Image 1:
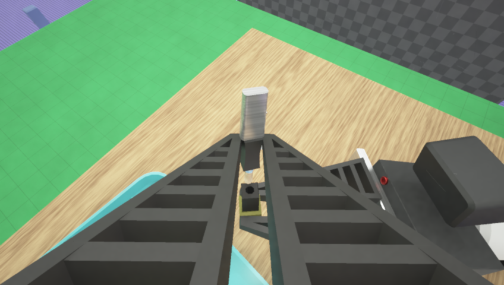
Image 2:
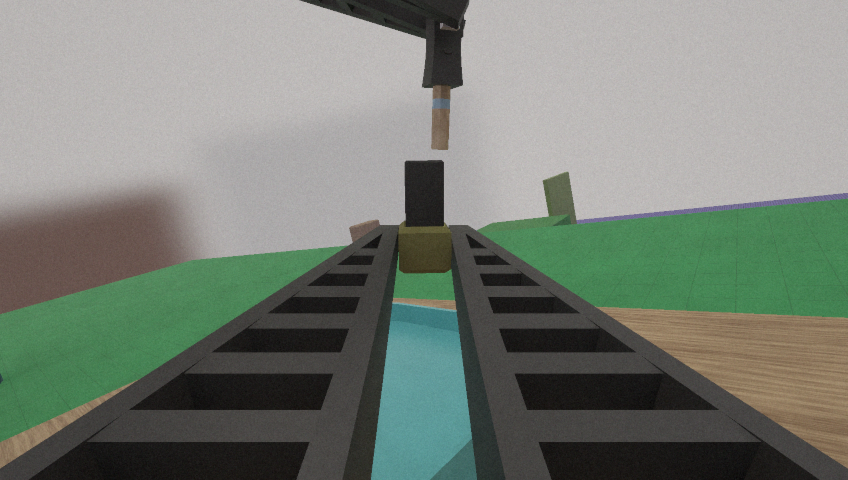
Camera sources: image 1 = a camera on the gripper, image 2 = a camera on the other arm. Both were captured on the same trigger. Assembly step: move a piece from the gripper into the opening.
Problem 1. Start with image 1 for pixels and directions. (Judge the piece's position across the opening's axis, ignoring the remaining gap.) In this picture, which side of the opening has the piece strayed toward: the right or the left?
It has strayed toward the left.

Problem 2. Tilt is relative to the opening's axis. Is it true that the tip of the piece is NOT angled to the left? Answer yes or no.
no

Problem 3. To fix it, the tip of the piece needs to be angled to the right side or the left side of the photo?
It needs to be angled to the right side.

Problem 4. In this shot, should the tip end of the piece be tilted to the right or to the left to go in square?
It should be tilted to the right.

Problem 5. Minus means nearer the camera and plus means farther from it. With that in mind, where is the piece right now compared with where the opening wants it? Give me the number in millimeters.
+3.5 mm

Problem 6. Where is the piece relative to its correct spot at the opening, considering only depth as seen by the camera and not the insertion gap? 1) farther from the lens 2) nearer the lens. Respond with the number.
1

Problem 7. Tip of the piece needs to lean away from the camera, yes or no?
Yes
